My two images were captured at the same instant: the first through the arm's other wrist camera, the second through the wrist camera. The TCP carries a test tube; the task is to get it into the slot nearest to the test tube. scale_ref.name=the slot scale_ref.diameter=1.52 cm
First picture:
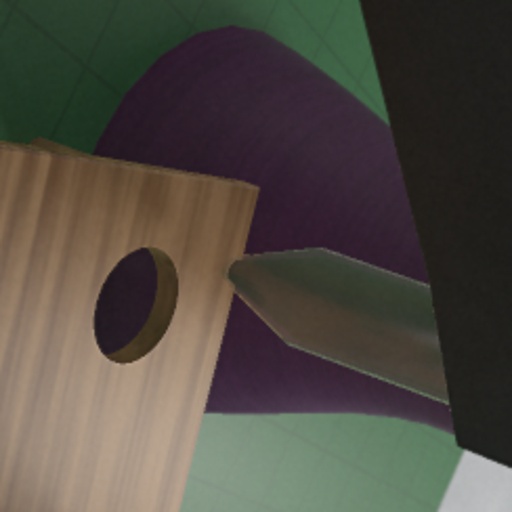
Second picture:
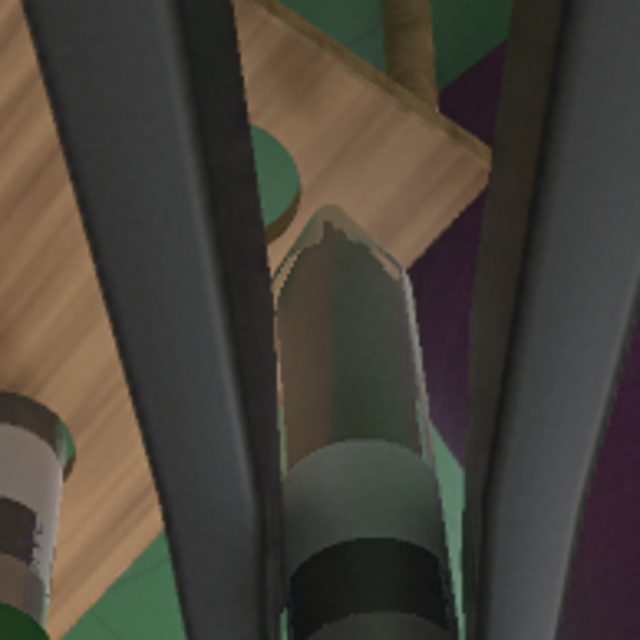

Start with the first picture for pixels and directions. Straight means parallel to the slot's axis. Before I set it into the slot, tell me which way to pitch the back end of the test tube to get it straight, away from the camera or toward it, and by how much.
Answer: Toward the camera by 4°
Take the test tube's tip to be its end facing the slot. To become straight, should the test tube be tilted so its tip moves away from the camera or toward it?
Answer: It should be tilted so its tip moves away from the camera.
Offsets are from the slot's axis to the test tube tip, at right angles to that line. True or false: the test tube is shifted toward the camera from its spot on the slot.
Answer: False
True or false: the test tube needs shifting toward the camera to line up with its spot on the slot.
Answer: True
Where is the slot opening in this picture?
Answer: (137, 305)
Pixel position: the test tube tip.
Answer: (228, 268)
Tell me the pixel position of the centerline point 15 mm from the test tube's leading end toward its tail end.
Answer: (331, 305)
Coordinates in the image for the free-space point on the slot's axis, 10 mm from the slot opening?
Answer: (202, 331)
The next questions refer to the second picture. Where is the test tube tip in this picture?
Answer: (330, 218)
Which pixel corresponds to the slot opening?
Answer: (219, 189)
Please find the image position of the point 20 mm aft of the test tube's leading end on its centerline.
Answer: (345, 364)
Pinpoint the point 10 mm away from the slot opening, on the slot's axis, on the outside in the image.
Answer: (216, 253)
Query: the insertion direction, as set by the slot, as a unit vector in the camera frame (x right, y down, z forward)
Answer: [-0.02, -0.75, 0.66]
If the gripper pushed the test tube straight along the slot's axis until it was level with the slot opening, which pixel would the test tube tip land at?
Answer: (329, 177)
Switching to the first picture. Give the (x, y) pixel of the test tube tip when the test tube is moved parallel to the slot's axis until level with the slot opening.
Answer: (187, 253)
